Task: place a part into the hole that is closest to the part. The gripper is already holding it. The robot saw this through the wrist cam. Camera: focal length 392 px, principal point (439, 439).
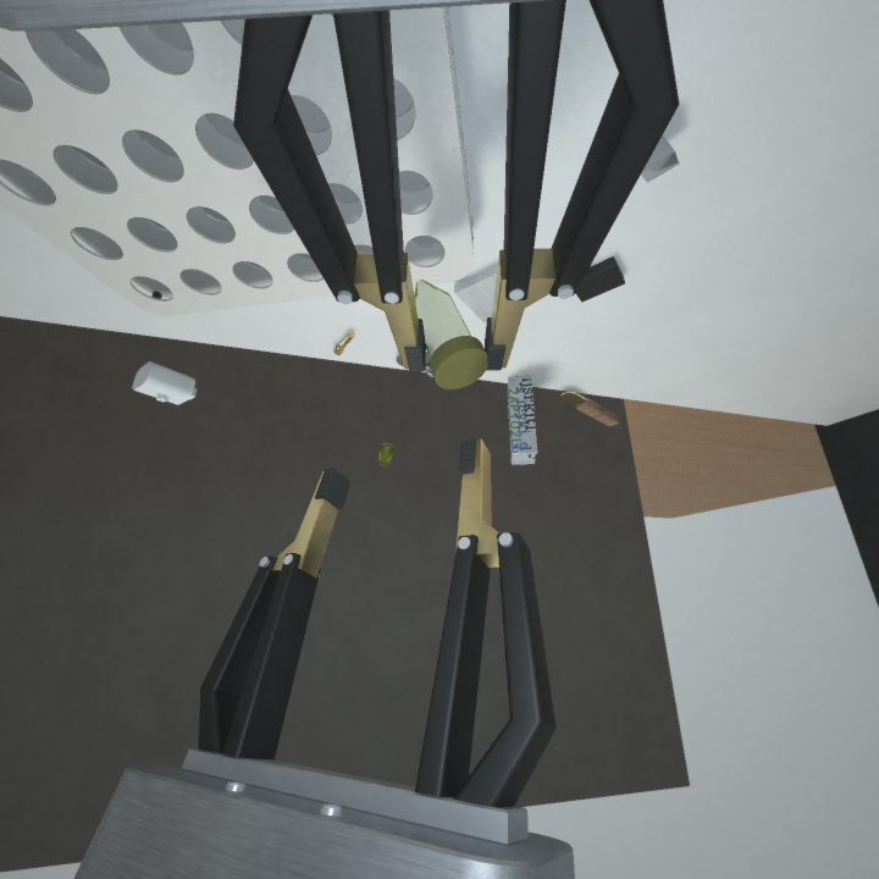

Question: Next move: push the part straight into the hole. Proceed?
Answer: No. Tilt the part's back end 19° left and 11° away from the camera, pivoting on its tip. Move the part 1 mm right and 3 mm away from the camera. Then slide it straight in.
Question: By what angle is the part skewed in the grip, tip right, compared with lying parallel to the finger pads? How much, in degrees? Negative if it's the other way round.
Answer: -20
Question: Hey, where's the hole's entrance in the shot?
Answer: (424, 252)
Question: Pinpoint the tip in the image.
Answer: (420, 284)
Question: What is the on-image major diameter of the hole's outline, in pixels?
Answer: 40 px
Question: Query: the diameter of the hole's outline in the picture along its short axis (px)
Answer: 32 px
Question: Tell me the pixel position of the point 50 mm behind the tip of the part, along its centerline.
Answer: (456, 358)
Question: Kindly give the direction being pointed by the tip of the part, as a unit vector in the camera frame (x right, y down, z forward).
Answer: [-0.32, -0.82, 0.48]
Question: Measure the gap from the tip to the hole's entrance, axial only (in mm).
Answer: 23 mm
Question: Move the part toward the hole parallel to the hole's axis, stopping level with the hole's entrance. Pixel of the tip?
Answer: (422, 247)
